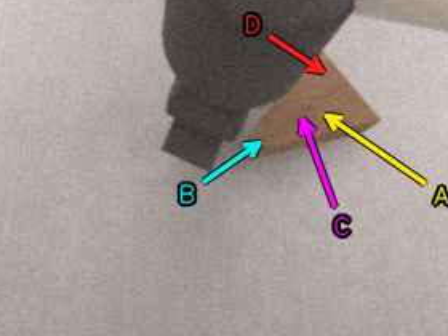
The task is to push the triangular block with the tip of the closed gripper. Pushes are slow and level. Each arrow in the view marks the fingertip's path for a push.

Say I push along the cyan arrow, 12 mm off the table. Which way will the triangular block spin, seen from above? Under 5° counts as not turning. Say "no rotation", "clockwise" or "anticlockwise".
no rotation
